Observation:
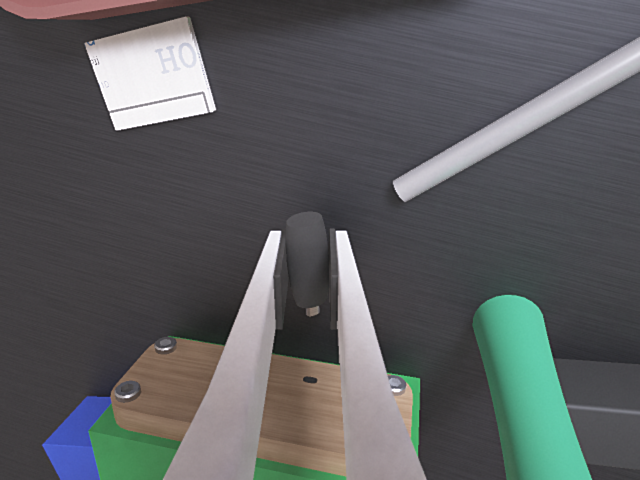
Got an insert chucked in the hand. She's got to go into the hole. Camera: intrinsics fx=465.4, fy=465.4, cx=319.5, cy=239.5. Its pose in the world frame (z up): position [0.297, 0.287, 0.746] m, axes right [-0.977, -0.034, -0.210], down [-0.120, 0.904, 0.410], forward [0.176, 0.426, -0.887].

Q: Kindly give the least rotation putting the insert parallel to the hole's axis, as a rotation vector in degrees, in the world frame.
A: [11, 0, -3]
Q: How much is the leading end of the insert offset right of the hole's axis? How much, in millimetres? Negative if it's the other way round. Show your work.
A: Tip at (313, 312), hole at (310, 379)
Gap along the axis ≈ 20.7 mm
Pushed straight in, it lands at (311, 369)
Its miss has a component of 0.6 px right
Scale that way ≈ 3.29 px/mm
Offset = 0.6 / 3.29 = 0.2 mm
Final answer: 0.2
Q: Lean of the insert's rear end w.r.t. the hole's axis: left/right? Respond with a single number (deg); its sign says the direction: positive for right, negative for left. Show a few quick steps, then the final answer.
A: Tip at (313, 312)
30 mm back along its center line: (304, 226)
If it were straight, that would be at (316, 216)
The difference has a component of 10.8 px left
At about 3.89 px/mm, that's 10.8 / 3.89 = 2.8 mm
Its rear end leans asin(2.8 / 30) = 5° that way, so its tip points right
Final answer: -5
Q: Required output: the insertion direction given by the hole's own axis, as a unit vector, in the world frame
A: [0.00, 1.00, 0.00]
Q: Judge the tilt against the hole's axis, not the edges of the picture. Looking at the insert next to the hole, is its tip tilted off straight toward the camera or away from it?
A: Its tip is tilted off away from the camera.
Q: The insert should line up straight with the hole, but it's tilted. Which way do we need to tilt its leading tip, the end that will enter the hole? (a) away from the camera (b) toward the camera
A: b
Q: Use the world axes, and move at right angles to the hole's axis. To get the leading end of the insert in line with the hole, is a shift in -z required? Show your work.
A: Move right ≈ -0.2 mm, along [-0.98, 0.00, -0.21]
Move away from the camera ≈ -4.7 mm, along [0.21, 0.00, -0.98]
z: -0.2 × -0.21 + -4.7 × -0.98 = 4.6 mm
Final answer: No
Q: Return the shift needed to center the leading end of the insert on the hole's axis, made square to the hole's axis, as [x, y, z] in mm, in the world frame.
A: [-0.8, 0.0, 4.7]
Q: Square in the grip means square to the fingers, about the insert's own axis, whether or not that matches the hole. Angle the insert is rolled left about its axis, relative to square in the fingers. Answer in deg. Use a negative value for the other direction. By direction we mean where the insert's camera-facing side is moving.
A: -23
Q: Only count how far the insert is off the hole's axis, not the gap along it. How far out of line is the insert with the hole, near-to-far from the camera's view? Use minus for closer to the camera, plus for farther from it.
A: +4.7 mm
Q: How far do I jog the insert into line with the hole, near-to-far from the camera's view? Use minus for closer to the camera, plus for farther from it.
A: -4.7 mm
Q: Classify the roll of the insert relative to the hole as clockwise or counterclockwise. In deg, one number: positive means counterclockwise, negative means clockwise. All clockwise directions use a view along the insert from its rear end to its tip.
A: 35
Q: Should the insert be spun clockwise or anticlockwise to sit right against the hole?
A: clockwise
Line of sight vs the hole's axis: 48°
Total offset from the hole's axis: 4.7 mm
